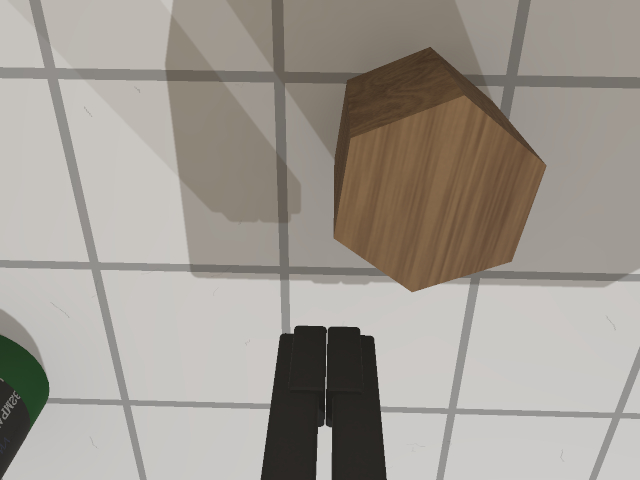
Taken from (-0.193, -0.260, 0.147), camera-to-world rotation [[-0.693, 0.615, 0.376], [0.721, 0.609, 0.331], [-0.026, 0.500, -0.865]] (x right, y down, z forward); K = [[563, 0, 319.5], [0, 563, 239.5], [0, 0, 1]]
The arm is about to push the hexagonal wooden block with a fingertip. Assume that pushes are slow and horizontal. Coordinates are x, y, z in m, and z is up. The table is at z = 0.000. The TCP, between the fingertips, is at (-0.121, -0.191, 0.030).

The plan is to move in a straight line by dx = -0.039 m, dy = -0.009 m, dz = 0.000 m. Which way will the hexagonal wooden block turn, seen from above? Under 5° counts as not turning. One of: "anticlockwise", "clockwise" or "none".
anticlockwise

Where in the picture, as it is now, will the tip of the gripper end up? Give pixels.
(413, 236)

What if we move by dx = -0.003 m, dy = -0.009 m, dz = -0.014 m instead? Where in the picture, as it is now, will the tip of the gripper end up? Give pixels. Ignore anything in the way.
(311, 286)

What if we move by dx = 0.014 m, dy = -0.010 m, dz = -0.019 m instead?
(272, 308)

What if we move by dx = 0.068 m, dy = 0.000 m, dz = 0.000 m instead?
(176, 461)

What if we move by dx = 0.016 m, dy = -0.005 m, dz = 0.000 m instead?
(273, 367)
